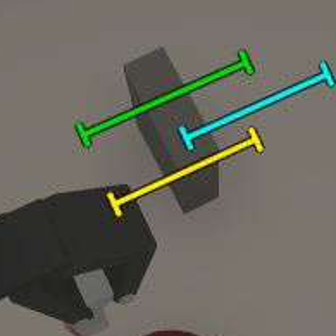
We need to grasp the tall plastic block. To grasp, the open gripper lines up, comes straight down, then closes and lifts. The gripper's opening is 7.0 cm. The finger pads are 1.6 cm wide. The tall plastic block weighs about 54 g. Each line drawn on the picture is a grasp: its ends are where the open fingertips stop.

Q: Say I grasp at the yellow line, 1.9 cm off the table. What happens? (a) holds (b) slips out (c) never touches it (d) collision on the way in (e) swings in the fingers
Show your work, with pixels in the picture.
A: Open fingertips: (114, 204) and (255, 139)
Way in: clear.
The fingers overlap it by 4.9 cm from their tips.
Width at the pads: 1.7 cm
Once gripped, the pads press on it head-on.
Weight: about 54 g
Center of mass: (174, 136), 1.2 cm horizontally from the middle of where it's gripped
The pads can hold that.
Answer: a
